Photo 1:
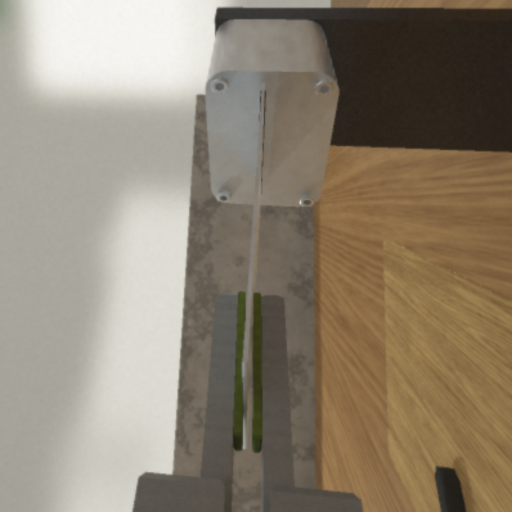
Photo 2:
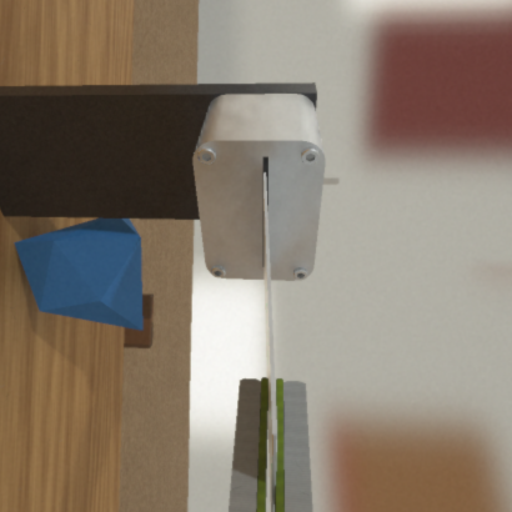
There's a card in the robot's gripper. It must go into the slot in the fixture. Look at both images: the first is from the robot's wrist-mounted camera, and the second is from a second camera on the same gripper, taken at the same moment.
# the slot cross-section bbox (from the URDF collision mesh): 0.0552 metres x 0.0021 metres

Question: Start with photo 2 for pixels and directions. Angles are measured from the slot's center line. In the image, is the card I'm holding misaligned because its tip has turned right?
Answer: No
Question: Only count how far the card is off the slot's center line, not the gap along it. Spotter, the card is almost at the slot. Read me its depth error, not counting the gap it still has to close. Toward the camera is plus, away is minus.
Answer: -5 mm
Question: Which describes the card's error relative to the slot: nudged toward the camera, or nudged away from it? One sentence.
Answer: It's nudged away from the camera.
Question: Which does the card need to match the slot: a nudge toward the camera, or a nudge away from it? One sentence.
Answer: It needs a nudge toward the camera.
